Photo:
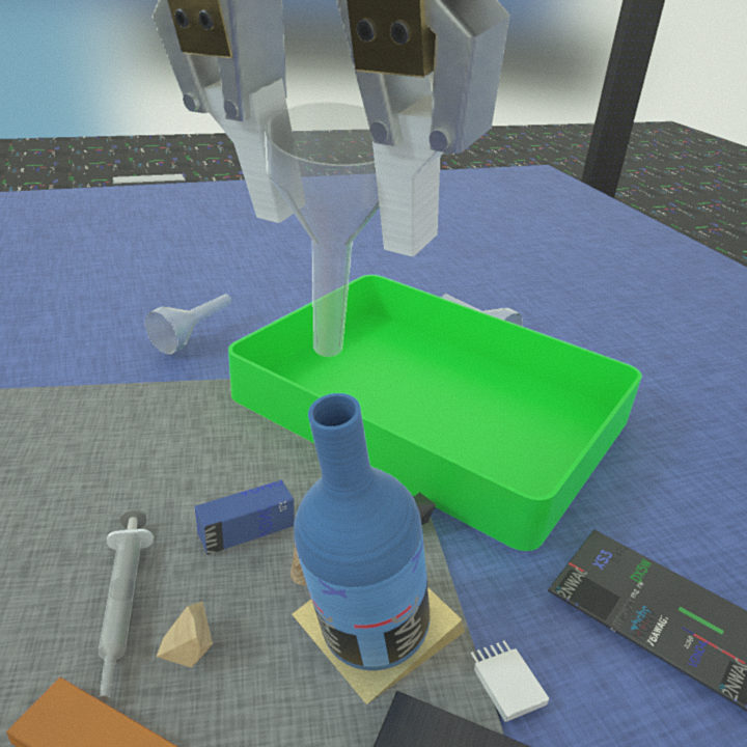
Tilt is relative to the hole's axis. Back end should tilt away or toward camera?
away

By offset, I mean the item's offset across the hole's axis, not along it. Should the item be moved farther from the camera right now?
No

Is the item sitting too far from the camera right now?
Yes

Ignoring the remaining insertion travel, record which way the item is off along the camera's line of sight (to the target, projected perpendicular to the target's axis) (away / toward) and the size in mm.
Away, 3 mm

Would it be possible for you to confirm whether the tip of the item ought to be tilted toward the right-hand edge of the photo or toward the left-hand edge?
It ought to be tilted toward the right-hand edge.

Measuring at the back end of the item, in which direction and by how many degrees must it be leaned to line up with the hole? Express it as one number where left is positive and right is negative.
+9°

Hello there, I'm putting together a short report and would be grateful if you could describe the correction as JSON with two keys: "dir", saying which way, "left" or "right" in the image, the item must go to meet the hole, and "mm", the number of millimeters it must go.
{"dir": "left", "mm": 2}

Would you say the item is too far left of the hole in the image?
No

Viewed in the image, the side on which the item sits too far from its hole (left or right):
Right
